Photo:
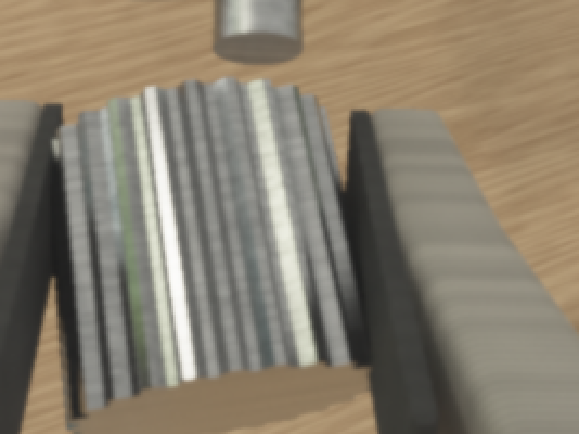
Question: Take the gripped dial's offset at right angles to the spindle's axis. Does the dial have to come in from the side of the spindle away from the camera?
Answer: Yes
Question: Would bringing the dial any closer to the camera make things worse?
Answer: No
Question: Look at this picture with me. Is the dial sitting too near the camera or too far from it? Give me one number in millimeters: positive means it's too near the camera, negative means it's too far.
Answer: -6.4 mm
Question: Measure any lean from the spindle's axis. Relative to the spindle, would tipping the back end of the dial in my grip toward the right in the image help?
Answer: No
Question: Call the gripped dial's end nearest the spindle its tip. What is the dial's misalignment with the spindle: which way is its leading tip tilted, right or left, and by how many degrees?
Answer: Left, 10 degrees
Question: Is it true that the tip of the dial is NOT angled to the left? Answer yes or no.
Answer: no
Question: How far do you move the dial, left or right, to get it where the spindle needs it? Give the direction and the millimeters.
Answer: 5.8 mm right
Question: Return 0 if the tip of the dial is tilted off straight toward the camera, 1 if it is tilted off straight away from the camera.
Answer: 1
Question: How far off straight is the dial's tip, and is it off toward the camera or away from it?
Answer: 4°, away from the camera
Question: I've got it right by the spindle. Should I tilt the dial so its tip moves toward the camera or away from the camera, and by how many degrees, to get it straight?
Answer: Tip toward the camera, 4°
